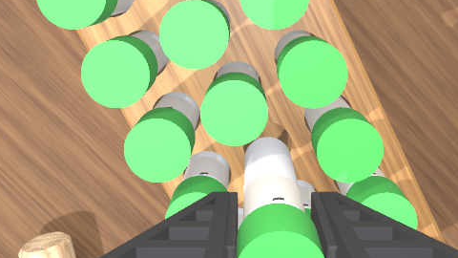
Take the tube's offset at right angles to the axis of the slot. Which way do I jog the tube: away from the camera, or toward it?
toward
